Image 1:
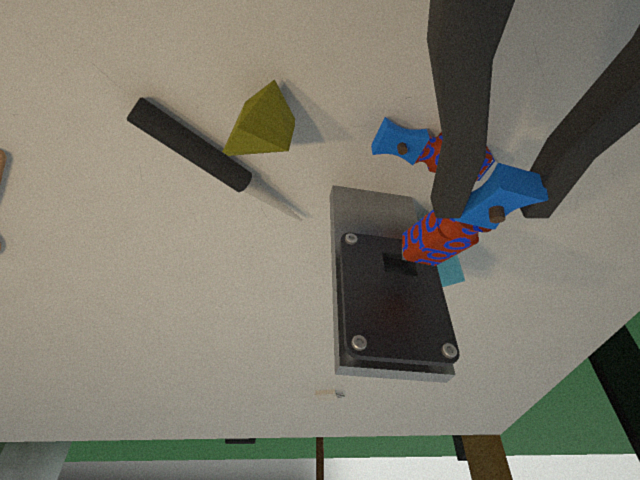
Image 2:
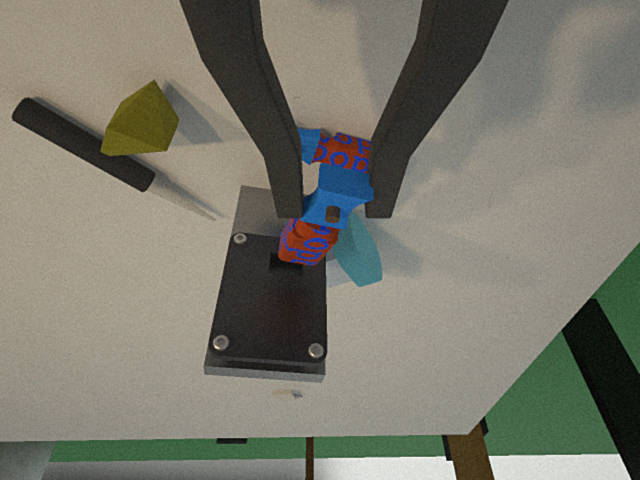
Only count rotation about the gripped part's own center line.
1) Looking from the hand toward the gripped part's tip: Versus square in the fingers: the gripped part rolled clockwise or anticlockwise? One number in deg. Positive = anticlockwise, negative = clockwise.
-5
